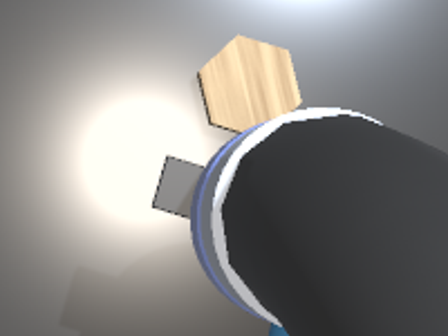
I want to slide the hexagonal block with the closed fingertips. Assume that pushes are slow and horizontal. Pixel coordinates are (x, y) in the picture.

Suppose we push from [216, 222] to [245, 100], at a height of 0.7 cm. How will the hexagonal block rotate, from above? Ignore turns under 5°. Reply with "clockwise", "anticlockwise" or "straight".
straight
